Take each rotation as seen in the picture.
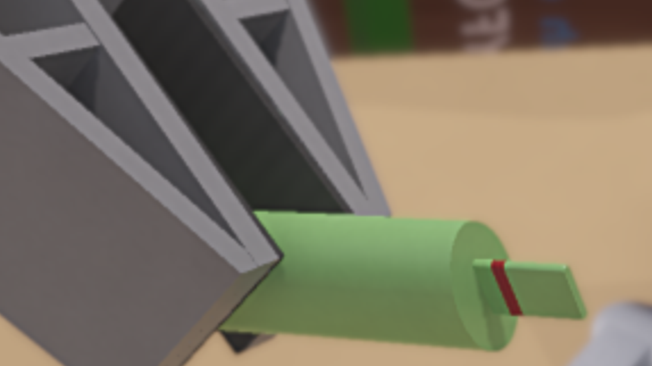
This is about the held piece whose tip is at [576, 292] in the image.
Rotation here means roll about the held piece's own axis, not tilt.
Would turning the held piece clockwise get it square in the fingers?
yes
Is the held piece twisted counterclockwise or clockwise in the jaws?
counterclockwise
